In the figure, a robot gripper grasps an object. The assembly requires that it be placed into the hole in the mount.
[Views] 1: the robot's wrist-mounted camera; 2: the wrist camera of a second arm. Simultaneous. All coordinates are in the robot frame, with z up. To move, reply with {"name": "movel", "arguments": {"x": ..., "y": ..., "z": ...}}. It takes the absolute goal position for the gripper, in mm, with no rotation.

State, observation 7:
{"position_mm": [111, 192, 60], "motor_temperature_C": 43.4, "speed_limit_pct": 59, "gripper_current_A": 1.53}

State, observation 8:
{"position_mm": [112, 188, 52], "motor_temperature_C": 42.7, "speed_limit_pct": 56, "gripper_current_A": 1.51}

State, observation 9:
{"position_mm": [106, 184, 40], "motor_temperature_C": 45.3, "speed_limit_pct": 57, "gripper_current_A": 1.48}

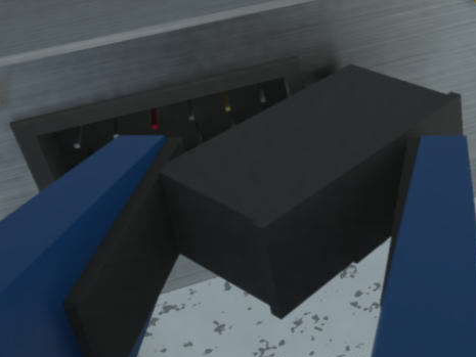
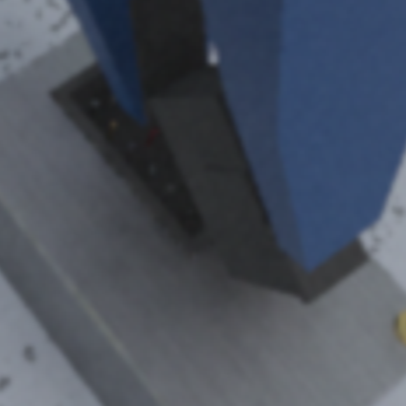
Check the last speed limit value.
57%
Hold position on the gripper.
{"name": "movel", "arguments": {"x": 106, "y": 184, "z": 40}}
